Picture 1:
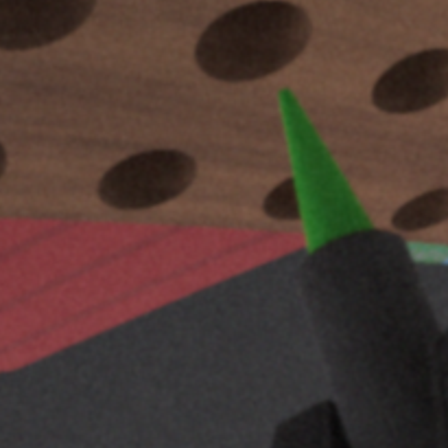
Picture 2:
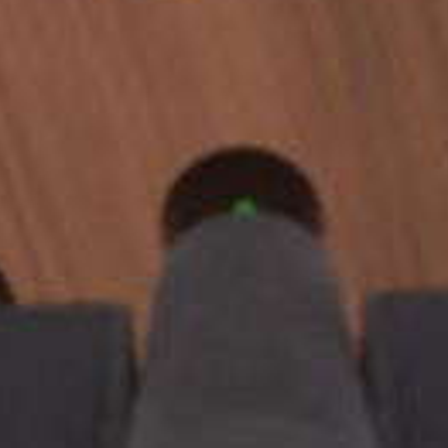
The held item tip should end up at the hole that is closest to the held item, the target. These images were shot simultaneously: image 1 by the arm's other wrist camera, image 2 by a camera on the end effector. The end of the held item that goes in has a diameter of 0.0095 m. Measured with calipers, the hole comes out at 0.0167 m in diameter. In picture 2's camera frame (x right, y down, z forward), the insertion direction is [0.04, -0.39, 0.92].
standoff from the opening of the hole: 7.5 mm
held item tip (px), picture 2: (244,212)
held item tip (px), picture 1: (284,92)
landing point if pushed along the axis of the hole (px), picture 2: (243,193)
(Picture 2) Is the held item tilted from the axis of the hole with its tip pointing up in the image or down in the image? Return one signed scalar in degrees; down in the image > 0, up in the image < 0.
0
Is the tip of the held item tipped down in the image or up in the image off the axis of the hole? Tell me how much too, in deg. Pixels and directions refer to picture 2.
0°
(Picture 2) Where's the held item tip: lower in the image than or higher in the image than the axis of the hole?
higher
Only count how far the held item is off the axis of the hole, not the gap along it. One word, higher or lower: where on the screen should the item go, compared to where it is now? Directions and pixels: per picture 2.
lower
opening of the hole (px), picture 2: (241,228)
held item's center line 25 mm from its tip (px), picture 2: (246,293)
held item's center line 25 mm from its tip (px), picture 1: (344,247)
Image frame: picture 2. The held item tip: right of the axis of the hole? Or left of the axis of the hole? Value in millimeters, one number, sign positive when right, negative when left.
+0.1
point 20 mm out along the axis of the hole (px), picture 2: (243,288)
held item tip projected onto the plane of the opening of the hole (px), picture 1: (269,52)
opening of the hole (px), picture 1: (253,42)
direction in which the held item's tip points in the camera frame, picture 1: [-0.31, -0.91, 0.28]
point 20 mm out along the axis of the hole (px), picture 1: (297,157)
